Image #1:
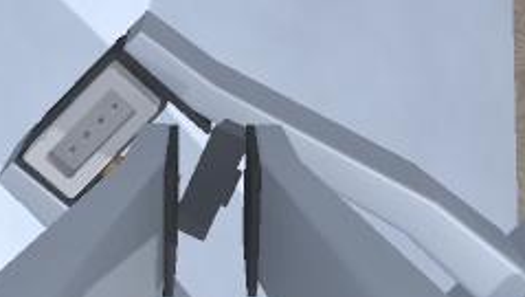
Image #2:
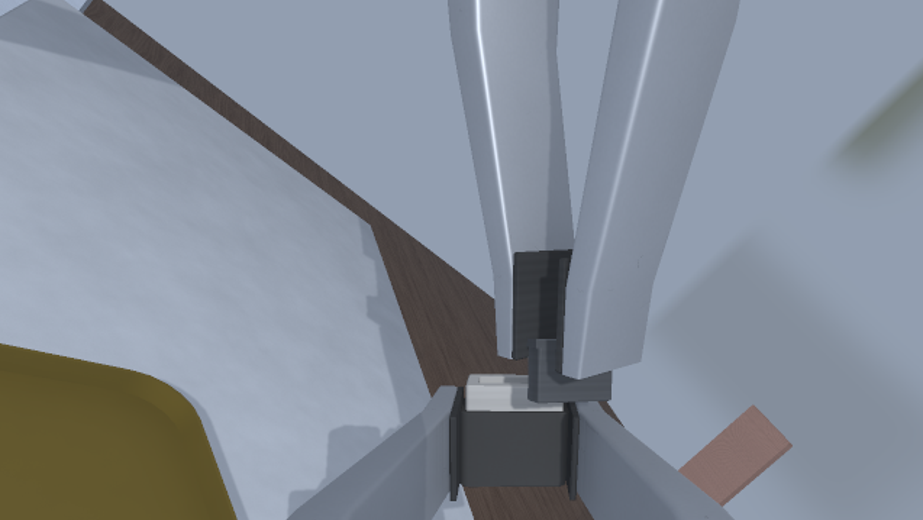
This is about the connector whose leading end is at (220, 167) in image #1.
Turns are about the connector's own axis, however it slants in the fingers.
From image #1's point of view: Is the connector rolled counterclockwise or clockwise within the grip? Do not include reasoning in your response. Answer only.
clockwise

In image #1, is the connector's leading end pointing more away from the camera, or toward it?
away

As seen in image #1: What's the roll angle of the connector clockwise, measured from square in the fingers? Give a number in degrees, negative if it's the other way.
23

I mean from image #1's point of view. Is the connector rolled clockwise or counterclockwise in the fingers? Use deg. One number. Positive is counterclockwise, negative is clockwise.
-23
